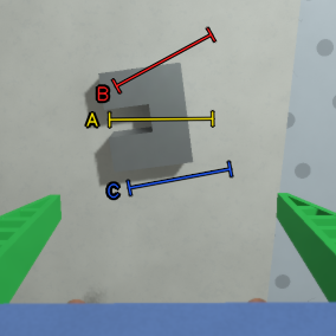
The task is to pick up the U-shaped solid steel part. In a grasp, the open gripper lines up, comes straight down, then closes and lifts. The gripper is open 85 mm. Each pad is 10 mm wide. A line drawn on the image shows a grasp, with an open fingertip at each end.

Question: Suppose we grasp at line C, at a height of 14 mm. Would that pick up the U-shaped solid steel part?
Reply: No.
